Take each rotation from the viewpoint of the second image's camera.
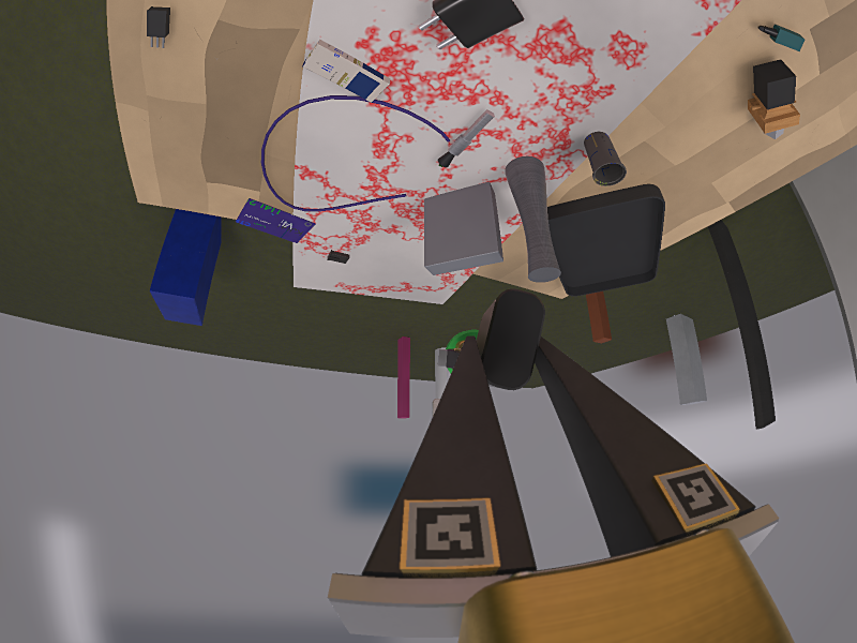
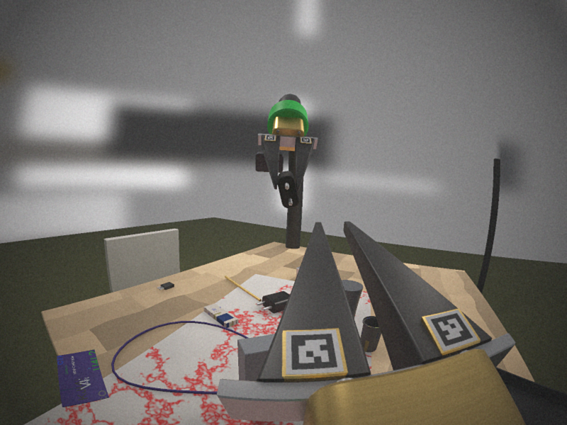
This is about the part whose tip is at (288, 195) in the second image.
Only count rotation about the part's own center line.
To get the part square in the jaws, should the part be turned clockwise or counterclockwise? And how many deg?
Clockwise, 16.0°
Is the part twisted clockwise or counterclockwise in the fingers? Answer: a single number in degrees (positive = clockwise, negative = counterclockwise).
-16.0
